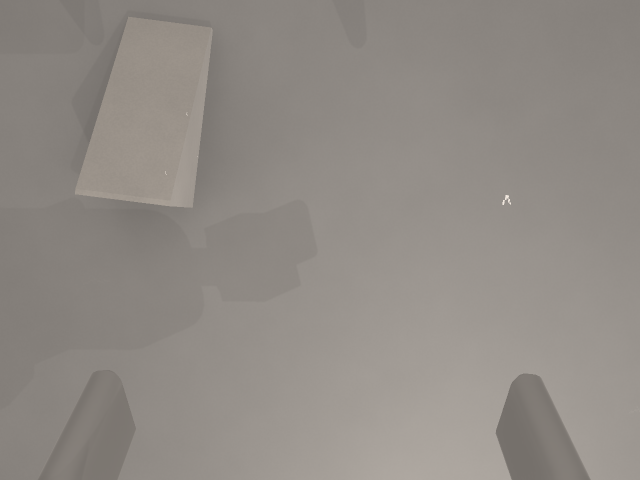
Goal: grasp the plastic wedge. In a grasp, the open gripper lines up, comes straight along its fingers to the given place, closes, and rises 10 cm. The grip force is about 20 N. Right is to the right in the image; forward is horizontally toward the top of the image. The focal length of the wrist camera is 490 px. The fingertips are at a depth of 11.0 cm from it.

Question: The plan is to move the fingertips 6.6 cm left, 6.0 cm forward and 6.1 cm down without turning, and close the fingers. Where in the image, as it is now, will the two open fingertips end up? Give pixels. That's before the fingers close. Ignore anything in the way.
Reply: (1, 159) and (244, 162)

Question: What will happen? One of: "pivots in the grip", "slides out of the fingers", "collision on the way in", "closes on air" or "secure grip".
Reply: closes on air

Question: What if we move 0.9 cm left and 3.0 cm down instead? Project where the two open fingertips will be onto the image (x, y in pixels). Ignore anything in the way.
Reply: (142, 359) and (431, 362)

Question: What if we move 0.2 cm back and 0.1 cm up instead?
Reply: (130, 410) and (501, 413)

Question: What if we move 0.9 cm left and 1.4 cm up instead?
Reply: (55, 427) and (479, 430)

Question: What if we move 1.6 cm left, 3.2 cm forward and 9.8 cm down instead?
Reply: (181, 237) and (378, 239)

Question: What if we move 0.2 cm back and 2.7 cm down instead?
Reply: (167, 372) and (465, 375)

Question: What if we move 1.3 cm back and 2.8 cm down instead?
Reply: (169, 409) and (463, 412)

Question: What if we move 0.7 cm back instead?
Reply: (131, 428) and (500, 431)
